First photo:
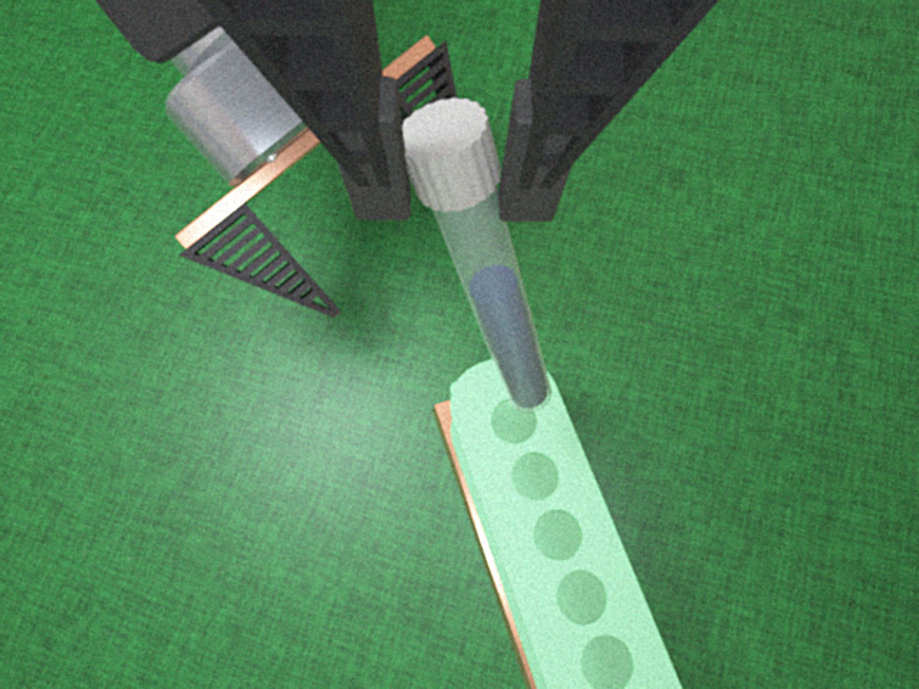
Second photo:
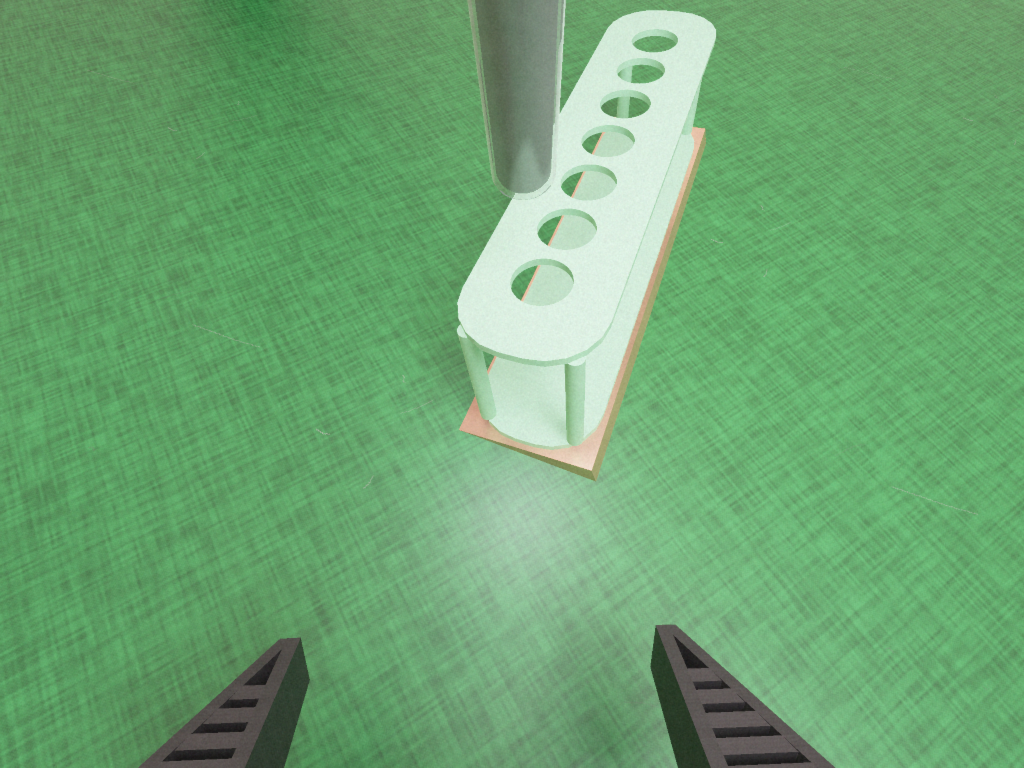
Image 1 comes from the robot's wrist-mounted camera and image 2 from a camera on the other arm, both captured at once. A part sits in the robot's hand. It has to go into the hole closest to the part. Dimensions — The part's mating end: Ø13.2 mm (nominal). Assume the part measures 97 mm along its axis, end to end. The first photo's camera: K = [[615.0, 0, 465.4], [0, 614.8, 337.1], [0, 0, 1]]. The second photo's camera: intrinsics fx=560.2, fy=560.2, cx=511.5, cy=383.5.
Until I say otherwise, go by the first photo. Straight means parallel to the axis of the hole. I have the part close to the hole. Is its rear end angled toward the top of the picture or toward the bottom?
Top

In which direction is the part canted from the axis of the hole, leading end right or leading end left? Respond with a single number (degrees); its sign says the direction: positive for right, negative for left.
+15

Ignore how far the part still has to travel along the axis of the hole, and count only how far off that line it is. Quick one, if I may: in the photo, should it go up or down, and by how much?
Down, 1 mm

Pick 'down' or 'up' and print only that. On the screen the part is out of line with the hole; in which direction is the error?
up
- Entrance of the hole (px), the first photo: (514, 421)
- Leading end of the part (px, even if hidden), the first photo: (530, 394)
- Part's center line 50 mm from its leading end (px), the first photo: (496, 293)
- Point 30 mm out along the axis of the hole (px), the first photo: (523, 399)
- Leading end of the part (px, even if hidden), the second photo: (523, 173)
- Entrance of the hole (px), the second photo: (541, 281)
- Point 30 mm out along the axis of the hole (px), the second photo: (534, 180)
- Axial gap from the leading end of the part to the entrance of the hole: 32 mm
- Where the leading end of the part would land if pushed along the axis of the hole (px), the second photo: (533, 281)
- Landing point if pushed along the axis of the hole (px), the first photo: (519, 417)

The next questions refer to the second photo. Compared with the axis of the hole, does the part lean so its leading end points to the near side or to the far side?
Far side

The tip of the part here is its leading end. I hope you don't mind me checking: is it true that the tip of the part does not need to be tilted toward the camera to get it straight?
No
